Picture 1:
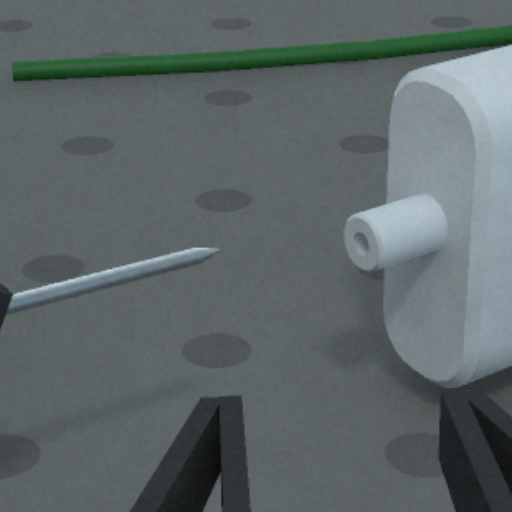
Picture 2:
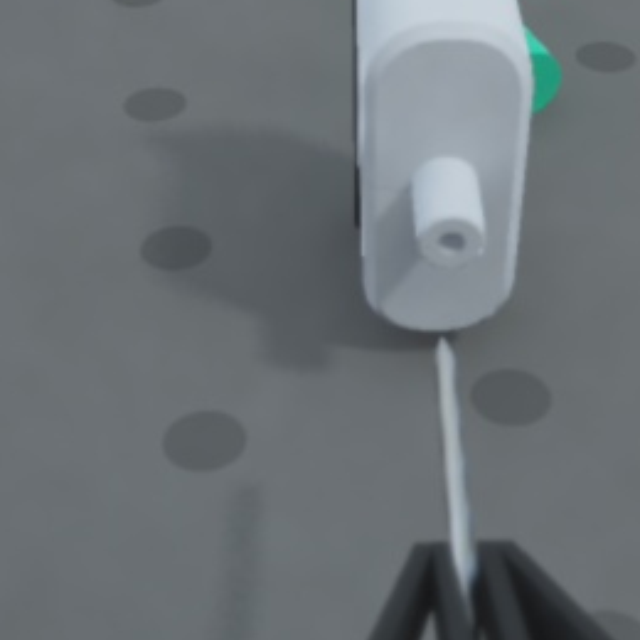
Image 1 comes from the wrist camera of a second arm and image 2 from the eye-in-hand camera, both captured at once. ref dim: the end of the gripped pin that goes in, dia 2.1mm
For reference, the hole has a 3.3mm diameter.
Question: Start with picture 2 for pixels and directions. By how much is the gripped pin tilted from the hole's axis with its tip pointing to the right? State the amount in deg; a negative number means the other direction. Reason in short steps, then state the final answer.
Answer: Tip at (442, 338)
30 mm back along its center line: (462, 565)
If it were straight, that would be at (466, 573)
The difference has a component of 3.2 px to the left
At about 11.72 px/mm, that's 3.2 / 11.72 = 0.3 mm
Its back end leans asin(0.3 / 30) = 1° that way, so its tip points to the right
=> 1
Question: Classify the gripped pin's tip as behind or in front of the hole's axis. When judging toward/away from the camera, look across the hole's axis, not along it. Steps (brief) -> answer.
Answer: Picture 2: tip at (442, 338), hole at (451, 243)
Picture 1: tip at (219, 250), hole at (361, 243)
Let g be the gap along the axis, d the offset away from picture 2's camera, and s the offset to the right in picture 2
s ≈ -2.2 mm
In picture 2 it looks 9.5 mm out along the axis: 0.62 g + 0.79 d + 0.01 s = 9.5
In picture 1 it looks -4.8 mm across the axis (down is positive): 0.91 d + 0.41 s = -4.8
Solving: g = 20.8 mm, d = -4.3 mm
=> In front
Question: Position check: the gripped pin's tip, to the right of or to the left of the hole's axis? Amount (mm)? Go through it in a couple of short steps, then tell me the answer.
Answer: Tip at (442, 338), hole at (451, 243)
Gap along the axis ≈ 20.8 mm
Pushed straight in, it lands at (429, 216)
Its miss has a component of 19.0 px to the left
Scale that way ≈ 8.72 px/mm
Offset = 19.0 / 8.72 = 2.2 mm
=> Left, 2.2 mm
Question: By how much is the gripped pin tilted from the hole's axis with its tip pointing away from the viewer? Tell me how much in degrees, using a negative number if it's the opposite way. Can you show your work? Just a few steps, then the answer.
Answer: If it were straight, the gripped pin would be seen about 42° from end-on
It's seen about 40° from end-on
Its back end leans 42 - 40 = 2° toward the viewer, so its tip points away from the viewer
=> 2
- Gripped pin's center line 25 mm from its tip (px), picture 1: (39, 296)
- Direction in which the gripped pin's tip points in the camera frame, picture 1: [0.83, -0.21, 0.52]
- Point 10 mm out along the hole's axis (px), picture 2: (458, 299)
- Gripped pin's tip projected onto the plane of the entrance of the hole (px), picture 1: (348, 209)
